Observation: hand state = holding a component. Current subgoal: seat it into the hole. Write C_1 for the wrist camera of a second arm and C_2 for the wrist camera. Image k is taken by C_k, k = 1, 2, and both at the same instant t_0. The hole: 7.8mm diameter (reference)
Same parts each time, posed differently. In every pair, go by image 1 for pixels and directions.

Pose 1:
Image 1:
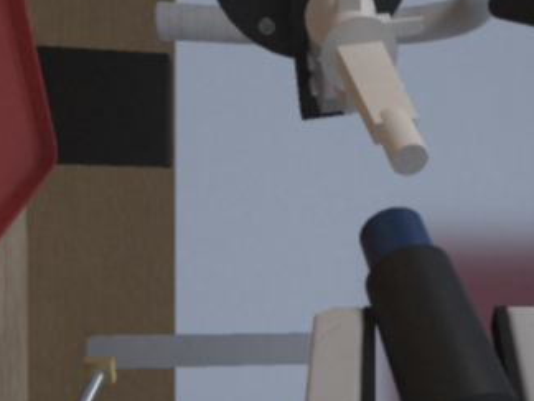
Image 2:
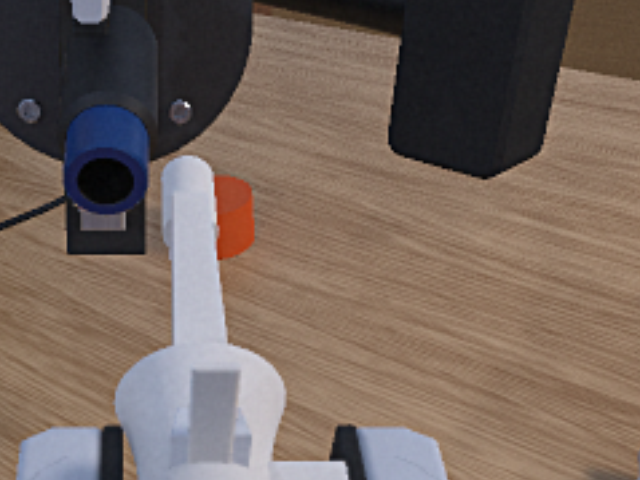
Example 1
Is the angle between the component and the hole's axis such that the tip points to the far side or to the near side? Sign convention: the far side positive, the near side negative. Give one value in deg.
0.0
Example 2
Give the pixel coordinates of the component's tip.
[410, 160]
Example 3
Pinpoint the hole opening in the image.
[391, 232]
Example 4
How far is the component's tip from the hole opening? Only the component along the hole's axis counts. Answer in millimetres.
5.3 mm

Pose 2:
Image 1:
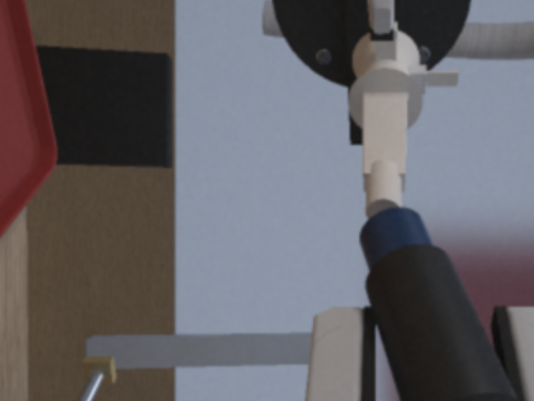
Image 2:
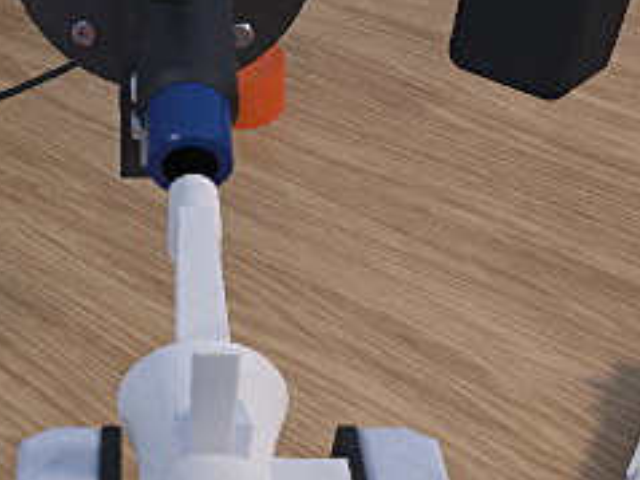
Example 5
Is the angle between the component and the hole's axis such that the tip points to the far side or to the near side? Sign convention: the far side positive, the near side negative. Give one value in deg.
-5.1
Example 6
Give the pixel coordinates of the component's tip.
[383, 213]
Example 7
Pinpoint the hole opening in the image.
[391, 232]
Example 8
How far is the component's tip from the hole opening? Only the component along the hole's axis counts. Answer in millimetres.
5.2 mm

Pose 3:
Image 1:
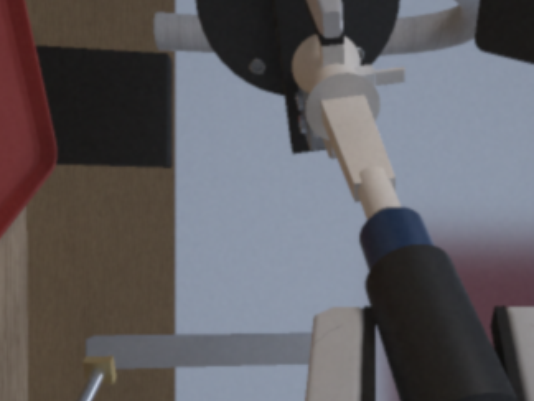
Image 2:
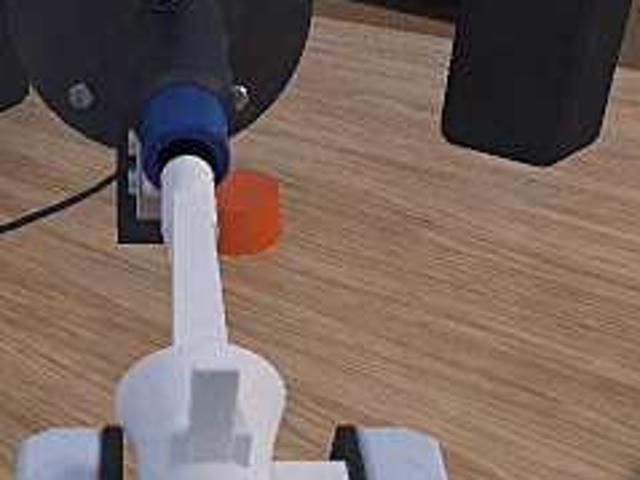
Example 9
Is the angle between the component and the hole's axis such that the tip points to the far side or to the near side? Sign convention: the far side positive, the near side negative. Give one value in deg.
0.0
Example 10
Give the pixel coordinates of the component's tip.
[387, 220]
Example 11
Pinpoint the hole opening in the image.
[391, 232]
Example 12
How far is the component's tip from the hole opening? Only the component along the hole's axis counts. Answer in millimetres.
3.1 mm

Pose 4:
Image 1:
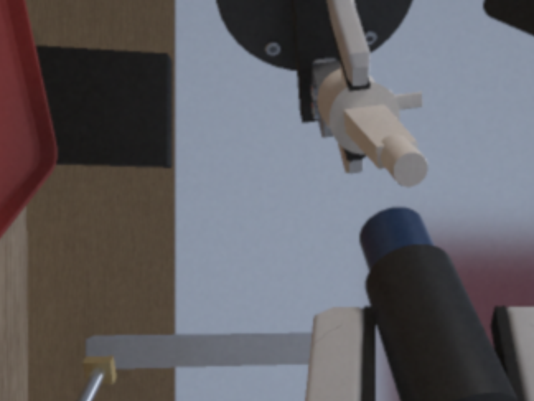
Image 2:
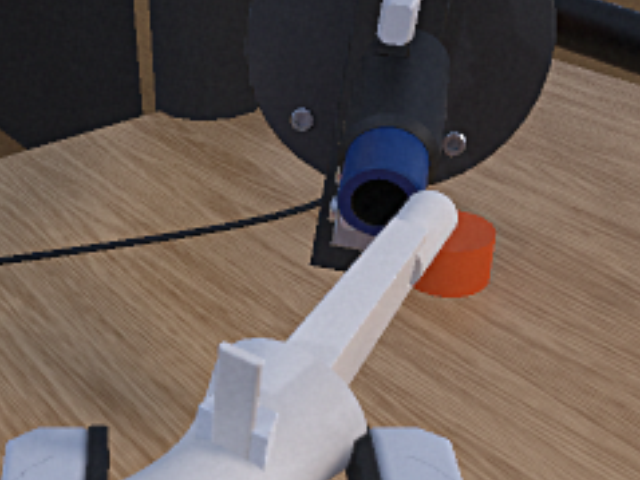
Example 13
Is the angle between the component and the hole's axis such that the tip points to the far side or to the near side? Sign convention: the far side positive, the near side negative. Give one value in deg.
-16.6
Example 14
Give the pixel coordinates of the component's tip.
[410, 169]
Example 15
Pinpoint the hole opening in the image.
[391, 232]
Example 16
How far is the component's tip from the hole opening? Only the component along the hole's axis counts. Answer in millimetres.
8.4 mm
